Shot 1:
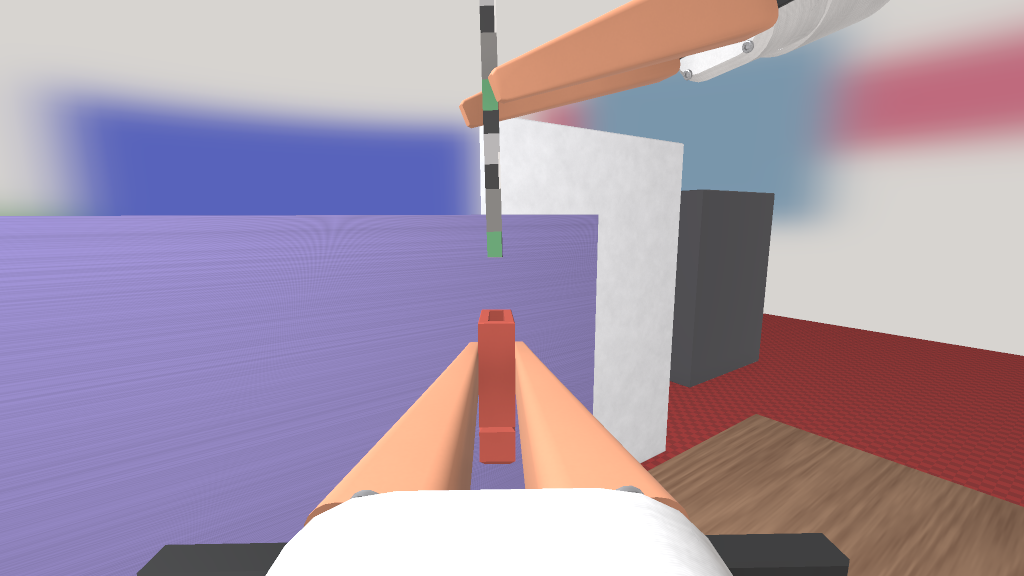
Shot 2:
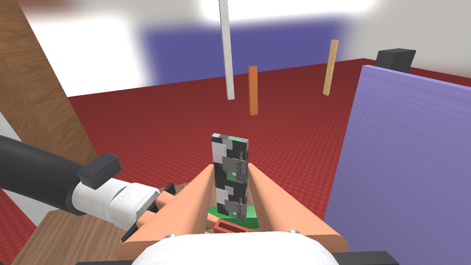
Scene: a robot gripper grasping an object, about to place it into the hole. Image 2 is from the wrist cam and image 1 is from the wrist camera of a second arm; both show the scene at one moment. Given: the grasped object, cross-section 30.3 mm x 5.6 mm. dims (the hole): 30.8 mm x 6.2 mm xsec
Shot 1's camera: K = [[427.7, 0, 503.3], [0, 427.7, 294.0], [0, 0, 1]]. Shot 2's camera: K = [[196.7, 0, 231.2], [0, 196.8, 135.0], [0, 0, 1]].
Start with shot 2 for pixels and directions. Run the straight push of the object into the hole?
Yes. It's lined up and straight, so guide it straight in.

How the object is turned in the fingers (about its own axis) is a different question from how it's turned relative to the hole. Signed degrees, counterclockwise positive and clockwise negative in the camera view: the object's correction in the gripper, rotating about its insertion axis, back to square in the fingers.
23°
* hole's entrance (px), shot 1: (496, 315)
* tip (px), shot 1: (495, 256)
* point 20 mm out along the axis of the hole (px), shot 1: (496, 265)
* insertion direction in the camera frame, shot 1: [0.01, 1.00, 0.09]
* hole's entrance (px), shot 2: (231, 228)
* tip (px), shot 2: (231, 214)
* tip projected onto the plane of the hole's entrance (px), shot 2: (231, 228)
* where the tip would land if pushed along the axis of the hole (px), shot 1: (495, 315)

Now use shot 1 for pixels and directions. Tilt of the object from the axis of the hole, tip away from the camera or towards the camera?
away

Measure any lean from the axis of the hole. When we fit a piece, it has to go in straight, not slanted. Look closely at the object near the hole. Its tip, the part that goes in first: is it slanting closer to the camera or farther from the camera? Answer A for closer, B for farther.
B
